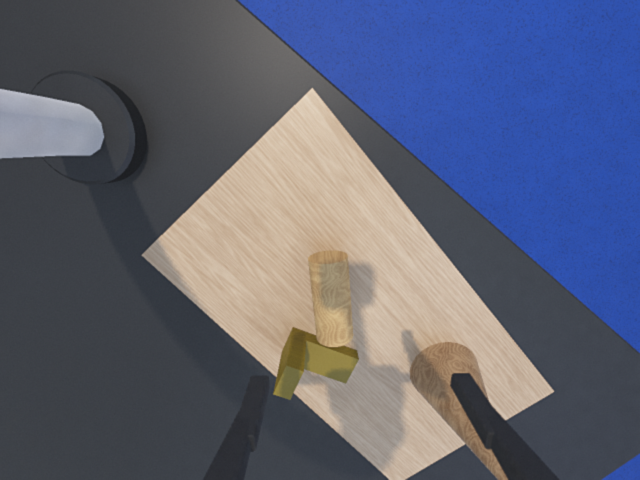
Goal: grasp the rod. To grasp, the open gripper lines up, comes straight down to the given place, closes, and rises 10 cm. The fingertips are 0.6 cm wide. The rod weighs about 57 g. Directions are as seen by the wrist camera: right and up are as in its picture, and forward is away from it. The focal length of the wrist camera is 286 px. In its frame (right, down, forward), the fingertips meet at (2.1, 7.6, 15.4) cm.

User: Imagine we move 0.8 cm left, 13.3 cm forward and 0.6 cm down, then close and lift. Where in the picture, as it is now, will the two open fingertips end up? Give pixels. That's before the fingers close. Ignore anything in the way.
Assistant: (285, 322) and (381, 321)

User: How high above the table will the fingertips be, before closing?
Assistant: 2.1 cm

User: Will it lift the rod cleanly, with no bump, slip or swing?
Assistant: Yes.

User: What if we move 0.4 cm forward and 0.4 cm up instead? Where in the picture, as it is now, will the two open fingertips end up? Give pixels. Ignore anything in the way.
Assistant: (270, 371) and (446, 369)

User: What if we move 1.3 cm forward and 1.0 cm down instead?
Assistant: (273, 388) and (440, 386)

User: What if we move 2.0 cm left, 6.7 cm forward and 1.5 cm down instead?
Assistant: (258, 358) and (384, 357)

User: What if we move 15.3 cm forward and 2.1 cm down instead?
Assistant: (294, 330) and (385, 329)
